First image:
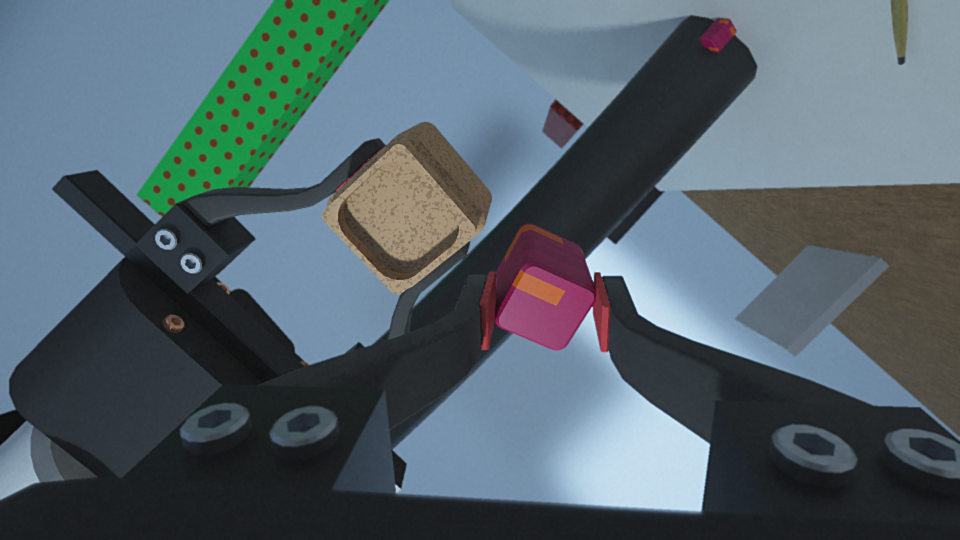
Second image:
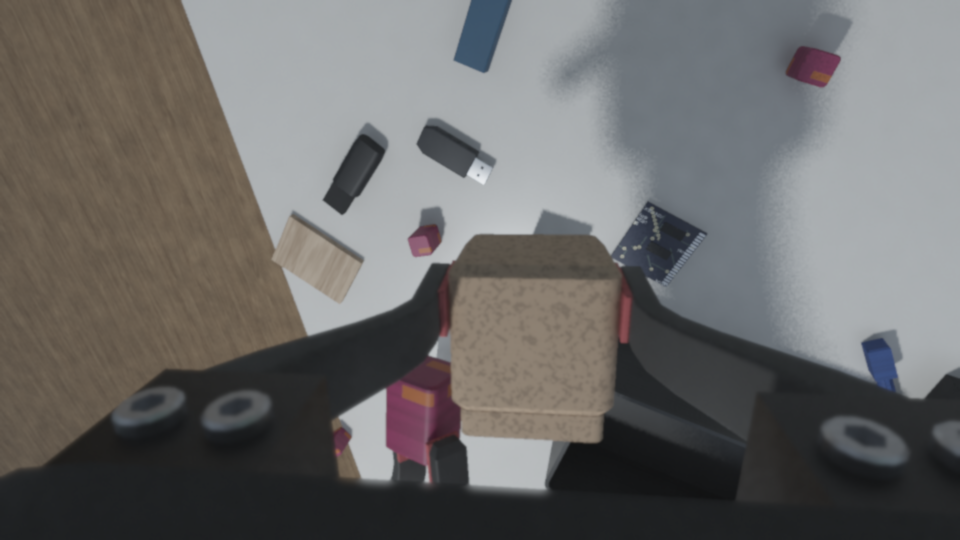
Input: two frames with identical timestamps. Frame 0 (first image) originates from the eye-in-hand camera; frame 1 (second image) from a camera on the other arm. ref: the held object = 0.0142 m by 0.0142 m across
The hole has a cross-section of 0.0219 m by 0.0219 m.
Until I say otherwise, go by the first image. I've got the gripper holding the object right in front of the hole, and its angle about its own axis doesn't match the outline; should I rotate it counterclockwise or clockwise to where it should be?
Rotate it 24° clockwise.

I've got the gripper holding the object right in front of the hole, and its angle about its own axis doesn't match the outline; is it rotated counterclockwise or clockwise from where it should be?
It's rotated 24° counterclockwise from where it should be.

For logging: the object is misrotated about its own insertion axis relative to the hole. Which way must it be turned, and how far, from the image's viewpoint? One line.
clockwise 24 degrees

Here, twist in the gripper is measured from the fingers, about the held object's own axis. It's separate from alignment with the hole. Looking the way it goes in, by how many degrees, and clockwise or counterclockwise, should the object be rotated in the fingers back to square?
It should be rotated 28° counterclockwise back to square.

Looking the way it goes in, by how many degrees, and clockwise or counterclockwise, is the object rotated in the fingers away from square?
It's rotated 28° clockwise away from square.

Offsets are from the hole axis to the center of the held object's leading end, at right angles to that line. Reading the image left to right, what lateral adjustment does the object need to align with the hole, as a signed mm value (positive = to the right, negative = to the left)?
-30.3 mm

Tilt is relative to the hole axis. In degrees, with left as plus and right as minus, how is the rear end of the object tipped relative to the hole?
-4°

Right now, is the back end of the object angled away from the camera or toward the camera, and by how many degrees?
Away from the camera, 2 degrees

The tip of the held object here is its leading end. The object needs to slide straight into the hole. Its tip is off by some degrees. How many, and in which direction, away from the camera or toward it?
2 degrees, toward the camera.

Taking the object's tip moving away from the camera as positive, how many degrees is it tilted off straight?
-2°
